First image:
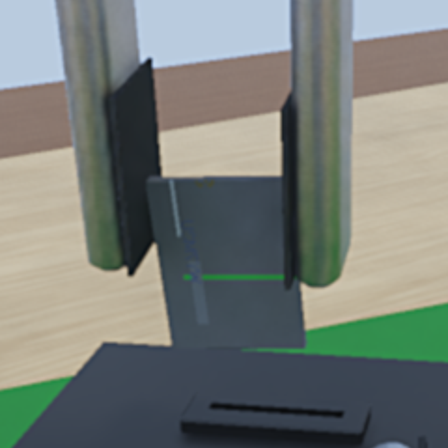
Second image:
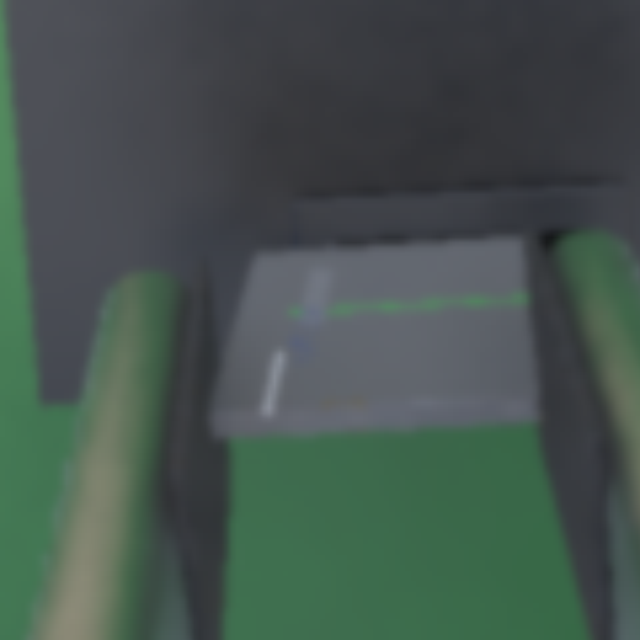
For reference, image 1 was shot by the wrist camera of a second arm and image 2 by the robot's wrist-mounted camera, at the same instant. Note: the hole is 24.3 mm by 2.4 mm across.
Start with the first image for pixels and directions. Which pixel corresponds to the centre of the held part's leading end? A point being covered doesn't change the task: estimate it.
(239, 346)
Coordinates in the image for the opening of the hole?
(276, 410)
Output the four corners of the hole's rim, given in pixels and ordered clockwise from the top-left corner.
(211, 402), (344, 411), (342, 418), (207, 409)
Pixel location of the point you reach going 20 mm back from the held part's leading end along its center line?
(226, 243)
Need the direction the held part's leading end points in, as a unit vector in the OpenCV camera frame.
[0.05, 0.91, 0.42]
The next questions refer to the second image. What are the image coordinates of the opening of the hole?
(462, 246)
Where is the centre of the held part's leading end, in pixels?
(388, 255)
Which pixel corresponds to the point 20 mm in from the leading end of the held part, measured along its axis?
(379, 348)
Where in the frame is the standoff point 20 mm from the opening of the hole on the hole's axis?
(471, 317)
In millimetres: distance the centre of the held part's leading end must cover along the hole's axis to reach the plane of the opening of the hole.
10.7 mm
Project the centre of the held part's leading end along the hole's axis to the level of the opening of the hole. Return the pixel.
(389, 221)
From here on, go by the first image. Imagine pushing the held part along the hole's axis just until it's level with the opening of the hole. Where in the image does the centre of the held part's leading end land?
(242, 399)
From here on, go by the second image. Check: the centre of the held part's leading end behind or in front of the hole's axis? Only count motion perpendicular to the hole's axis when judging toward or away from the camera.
in front
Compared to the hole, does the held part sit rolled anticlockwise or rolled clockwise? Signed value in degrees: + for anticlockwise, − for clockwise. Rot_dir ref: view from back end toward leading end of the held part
1.8
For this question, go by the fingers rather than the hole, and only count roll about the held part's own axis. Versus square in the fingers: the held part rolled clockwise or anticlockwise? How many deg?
0.3 deg anticlockwise
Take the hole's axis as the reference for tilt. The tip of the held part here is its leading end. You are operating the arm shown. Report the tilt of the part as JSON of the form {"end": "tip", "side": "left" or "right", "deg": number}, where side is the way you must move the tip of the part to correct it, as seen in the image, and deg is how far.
{"end": "tip", "side": "left", "deg": 2.1}
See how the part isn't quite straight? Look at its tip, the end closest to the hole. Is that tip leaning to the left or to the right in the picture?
Right
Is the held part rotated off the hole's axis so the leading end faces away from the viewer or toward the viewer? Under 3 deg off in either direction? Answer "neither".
toward
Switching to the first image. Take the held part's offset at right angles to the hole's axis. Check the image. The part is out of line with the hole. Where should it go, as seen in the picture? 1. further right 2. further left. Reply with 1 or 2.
1
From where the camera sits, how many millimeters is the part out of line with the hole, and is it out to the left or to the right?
5.8 mm, to the left
